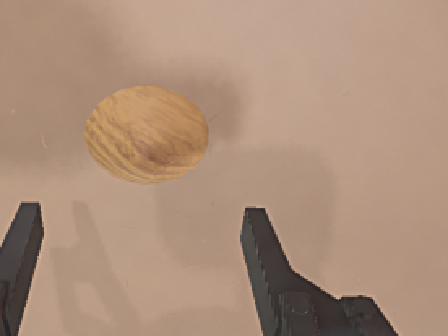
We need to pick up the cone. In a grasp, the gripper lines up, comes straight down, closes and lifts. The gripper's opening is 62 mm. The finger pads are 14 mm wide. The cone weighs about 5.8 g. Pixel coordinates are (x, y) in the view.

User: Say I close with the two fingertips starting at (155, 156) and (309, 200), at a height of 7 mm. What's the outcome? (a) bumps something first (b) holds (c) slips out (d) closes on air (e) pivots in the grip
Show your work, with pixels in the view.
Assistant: Way in: a finger hits the cone at (155, 167).
Answer: a
